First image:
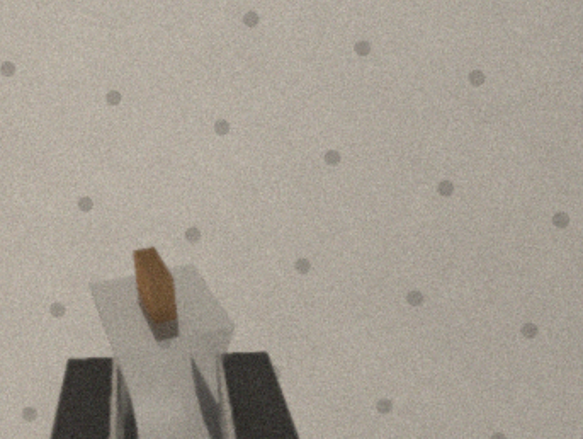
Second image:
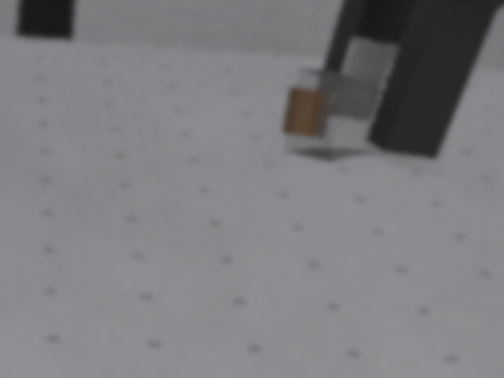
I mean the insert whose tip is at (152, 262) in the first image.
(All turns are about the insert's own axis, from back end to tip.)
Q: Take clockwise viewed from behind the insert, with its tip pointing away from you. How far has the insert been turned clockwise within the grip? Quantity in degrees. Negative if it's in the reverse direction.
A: 14
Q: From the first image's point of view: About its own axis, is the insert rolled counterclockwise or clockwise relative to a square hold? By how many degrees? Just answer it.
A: Counterclockwise, 14 deg
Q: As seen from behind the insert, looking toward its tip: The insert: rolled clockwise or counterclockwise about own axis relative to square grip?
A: Clockwise
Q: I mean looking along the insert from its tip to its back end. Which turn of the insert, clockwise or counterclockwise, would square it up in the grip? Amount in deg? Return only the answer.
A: Clockwise, 14 deg
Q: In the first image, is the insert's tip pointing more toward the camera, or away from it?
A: Toward
